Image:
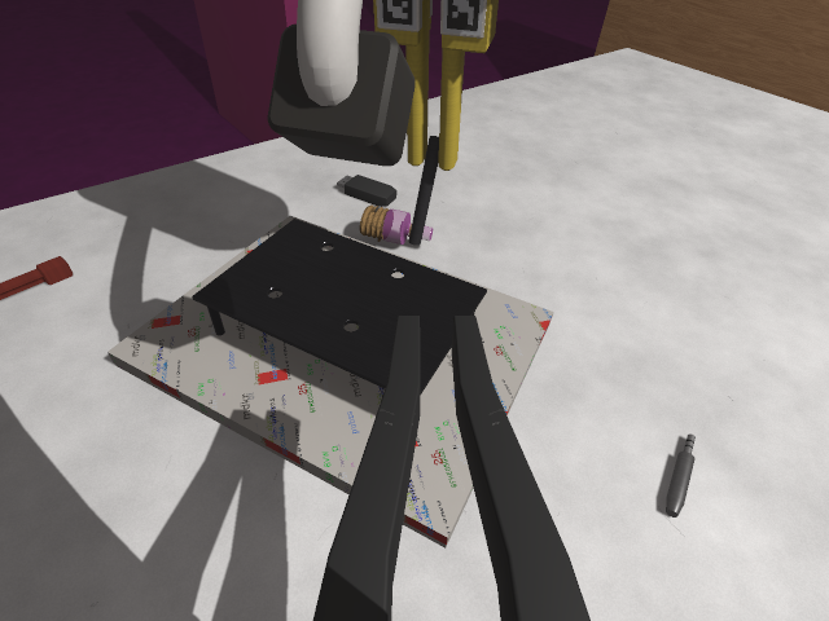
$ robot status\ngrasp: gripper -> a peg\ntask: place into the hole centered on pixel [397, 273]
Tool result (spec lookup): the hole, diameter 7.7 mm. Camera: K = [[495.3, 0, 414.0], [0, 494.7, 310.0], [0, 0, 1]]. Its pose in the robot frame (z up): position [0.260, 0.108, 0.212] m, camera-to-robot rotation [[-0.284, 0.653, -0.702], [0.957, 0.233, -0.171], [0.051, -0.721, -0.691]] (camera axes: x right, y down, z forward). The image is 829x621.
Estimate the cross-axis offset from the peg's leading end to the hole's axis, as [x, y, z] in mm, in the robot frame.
[15.7, -4.4, 0.0]
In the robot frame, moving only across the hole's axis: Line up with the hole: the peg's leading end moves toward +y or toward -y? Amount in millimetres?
4 mm -y
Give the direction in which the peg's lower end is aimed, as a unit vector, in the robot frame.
[0.16, -0.09, -0.98]
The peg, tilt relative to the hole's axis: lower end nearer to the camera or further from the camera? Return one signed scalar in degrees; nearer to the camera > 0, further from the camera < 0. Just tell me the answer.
+8
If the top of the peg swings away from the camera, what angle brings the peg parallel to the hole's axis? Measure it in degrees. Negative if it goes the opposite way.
-8
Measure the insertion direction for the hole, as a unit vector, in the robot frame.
[0.00, 0.00, -1.00]
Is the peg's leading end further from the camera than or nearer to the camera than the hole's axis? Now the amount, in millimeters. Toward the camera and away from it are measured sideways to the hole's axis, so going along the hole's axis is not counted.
14 mm further
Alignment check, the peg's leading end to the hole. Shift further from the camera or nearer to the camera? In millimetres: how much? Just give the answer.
14 mm nearer
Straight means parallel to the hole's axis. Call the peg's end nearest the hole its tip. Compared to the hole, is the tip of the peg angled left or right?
Left.
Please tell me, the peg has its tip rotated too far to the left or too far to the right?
Too far to the left.
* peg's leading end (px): [414, 242]
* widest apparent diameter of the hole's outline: 14 px
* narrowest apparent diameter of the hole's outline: 9 px
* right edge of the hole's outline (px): [404, 273]
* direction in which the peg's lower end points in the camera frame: [-0.18, 0.79, 0.58]
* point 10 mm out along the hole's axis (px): [398, 258]
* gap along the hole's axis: 11 mm
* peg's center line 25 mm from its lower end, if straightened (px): [417, 202]
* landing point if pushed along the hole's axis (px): [413, 258]
